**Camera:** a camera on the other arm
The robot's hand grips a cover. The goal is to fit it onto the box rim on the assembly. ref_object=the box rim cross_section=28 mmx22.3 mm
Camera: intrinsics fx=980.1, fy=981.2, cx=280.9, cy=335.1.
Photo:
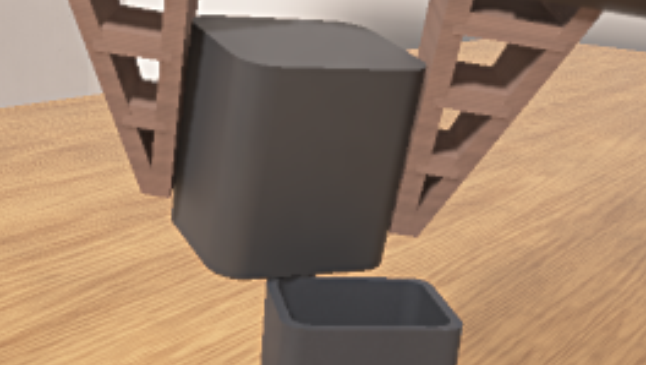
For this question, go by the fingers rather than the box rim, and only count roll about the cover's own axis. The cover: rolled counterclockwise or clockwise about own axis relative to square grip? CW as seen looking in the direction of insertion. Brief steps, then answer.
Across its bottom, its midline runs from (187, 244) to (356, 235)
Square in the fingers, that would run from (182, 225) to (367, 254)
So it's rolled about 27° counterclockwise
So: counterclockwise

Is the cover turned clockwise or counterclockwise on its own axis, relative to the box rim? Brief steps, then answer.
Across its bottom, its midline runs from (187, 244) to (356, 235)
Matched to the box rim, that would run from (182, 232) to (365, 247)
So it's rolled about 17° counterclockwise
So: counterclockwise

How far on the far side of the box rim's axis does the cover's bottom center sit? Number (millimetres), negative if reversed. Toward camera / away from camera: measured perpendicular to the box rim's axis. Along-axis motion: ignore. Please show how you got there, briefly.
Bottom at (275, 239), box rim at (361, 301)
Gap along the axis ≈ 2.4 mm
Pushed straight on, it lands at (274, 252)
Its miss has a component of 40.7 px to the far side
Scale that way ≈ 2.02 px/mm
Offset = 40.7 / 2.02 = 20.1 mm
So: 20.1

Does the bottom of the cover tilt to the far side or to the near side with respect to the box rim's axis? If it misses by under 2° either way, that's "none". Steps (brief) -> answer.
If it were straight, the cover would be seen about 72° from end-on
It's seen about 65° from end-on
Its top leans 72 - 65 = 7° to the near side, so its bottom points to the far side
So: far side

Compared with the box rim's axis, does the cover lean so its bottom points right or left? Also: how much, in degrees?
5° left
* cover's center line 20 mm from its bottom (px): (293, 130)
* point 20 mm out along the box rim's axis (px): (375, 176)
